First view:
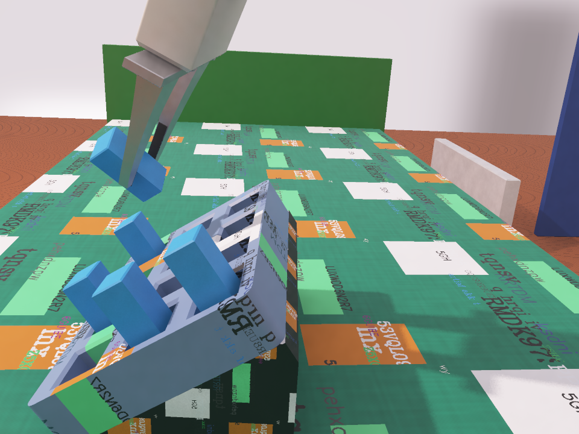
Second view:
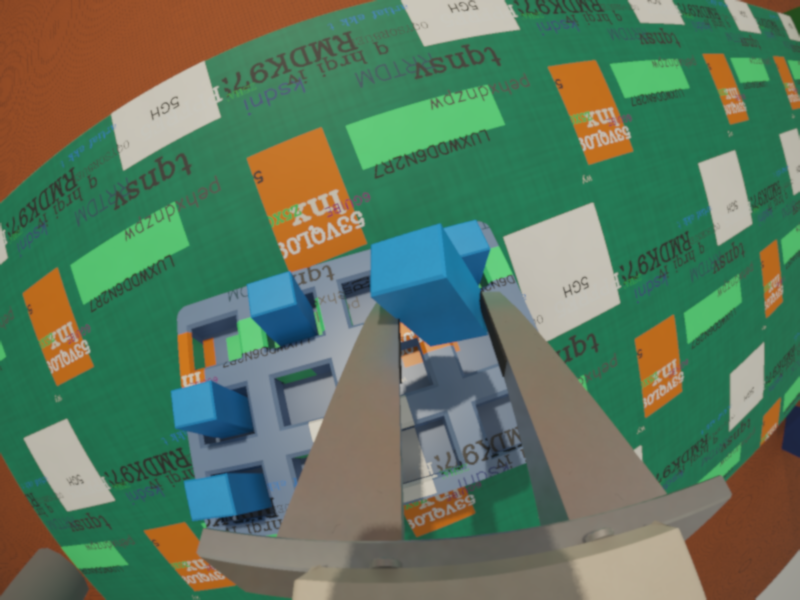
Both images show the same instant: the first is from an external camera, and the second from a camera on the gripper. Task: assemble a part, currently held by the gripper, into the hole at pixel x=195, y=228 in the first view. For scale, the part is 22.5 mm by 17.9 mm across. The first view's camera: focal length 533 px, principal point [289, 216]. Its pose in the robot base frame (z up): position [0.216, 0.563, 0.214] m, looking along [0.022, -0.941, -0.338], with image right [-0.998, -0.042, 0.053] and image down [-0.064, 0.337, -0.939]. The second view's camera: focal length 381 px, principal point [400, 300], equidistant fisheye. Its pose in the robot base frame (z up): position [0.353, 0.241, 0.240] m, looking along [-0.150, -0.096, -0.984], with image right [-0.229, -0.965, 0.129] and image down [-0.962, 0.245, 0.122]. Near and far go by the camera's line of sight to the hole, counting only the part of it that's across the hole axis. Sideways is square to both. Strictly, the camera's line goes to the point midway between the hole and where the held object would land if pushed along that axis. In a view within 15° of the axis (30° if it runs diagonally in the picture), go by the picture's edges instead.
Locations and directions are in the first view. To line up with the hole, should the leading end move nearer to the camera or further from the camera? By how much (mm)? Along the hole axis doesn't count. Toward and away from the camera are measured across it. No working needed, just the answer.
Further, 19.0 mm
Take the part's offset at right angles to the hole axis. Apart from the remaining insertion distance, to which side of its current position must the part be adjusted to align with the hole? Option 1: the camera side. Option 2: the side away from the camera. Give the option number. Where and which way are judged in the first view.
2
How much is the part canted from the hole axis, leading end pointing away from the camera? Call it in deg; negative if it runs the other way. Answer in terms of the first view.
18
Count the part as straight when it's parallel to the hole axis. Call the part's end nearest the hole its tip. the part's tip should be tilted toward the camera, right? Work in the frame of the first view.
yes
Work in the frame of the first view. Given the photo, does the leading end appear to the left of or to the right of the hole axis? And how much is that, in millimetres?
Left, 6.3 mm
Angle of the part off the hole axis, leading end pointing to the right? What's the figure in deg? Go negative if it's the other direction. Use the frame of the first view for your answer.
15
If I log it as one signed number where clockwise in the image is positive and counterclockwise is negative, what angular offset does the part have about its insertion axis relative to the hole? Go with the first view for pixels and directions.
14°
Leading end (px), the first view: [155, 186]
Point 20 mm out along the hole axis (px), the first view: [181, 207]
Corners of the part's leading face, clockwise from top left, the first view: [150, 181], [166, 171], [161, 191], [145, 201]
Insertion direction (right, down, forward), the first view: [0.50, 0.82, 0.29]
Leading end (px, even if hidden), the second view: [457, 320]
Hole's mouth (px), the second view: [484, 340]
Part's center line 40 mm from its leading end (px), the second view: [415, 271]
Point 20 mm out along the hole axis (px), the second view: [491, 326]
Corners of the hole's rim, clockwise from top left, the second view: [447, 326], [501, 309], [520, 354], [464, 373]
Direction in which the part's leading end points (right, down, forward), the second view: [0.43, 0.40, 0.81]
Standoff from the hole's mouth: 45.5 mm
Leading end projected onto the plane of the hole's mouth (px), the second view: [447, 354]
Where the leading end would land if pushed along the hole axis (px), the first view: [191, 238]
